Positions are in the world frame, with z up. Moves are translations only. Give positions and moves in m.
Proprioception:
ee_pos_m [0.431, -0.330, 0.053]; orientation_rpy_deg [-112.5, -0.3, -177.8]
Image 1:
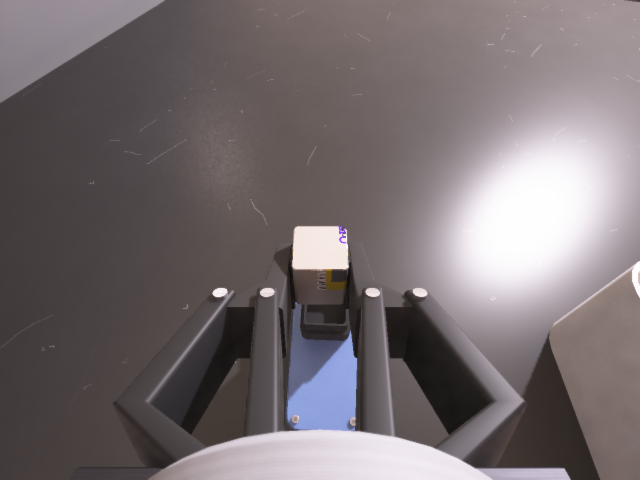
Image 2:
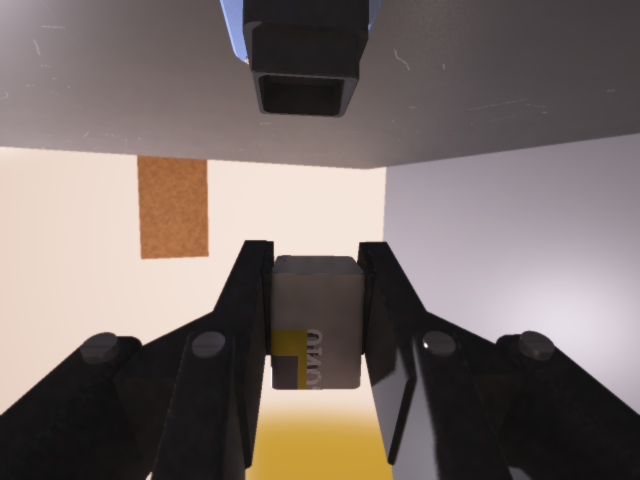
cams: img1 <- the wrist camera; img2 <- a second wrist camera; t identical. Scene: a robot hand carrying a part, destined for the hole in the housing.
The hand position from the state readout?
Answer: [0.431, -0.330, 0.053]
